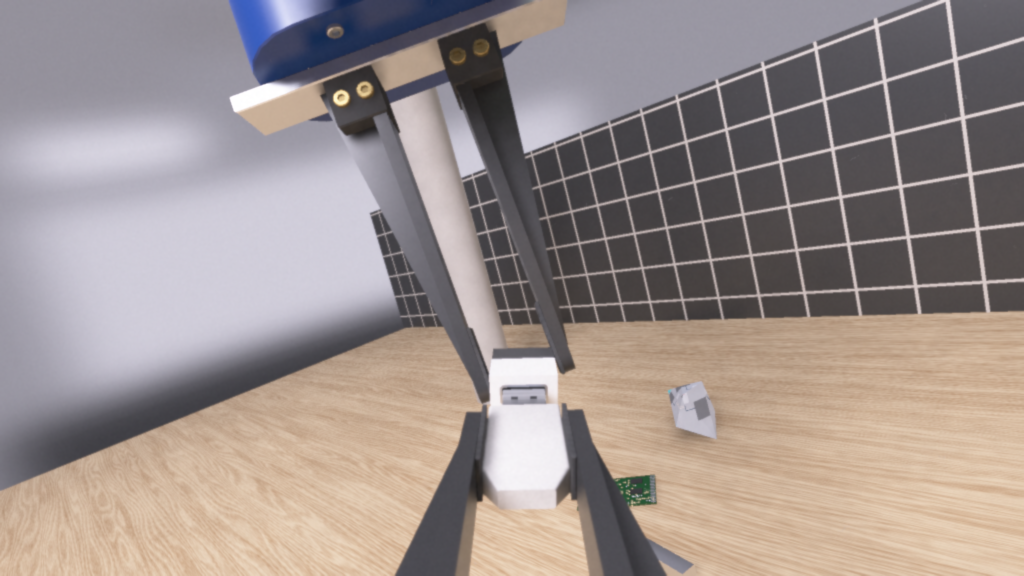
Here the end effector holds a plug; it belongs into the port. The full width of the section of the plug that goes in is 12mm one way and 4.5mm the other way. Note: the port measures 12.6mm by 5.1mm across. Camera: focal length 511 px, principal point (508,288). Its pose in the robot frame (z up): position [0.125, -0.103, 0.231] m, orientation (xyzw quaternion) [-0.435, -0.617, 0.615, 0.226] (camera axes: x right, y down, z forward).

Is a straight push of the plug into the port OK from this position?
Yes. It's lined up and straight, so slide it straight in.
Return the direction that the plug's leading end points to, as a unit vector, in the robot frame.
[-0.86, -0.50, 0.09]
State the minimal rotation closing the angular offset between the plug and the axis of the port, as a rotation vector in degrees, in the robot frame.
[0, 0, 0]
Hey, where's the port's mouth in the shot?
(523,394)
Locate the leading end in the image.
(523,396)
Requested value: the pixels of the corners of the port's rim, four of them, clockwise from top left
(502,387), (545,386), (545,402), (502,403)
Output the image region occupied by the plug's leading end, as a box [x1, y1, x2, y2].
[503, 388, 544, 403]
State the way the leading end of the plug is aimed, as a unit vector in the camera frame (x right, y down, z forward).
[0.02, -0.24, 0.97]
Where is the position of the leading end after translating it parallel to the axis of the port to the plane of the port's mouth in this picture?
(523,394)
